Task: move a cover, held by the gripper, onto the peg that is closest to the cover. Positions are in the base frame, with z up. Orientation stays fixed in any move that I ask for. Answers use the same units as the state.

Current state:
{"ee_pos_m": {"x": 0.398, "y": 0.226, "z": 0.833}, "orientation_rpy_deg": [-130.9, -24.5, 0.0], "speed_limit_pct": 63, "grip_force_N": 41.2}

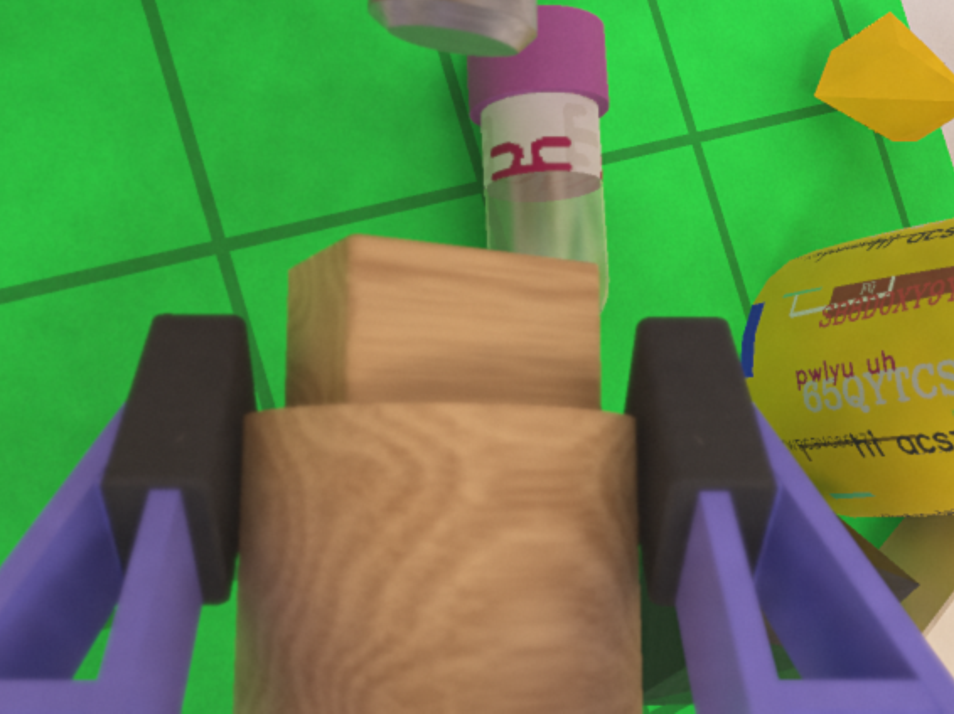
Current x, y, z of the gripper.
{"x": 0.398, "y": 0.226, "z": 0.833}
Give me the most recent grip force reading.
41.2 N
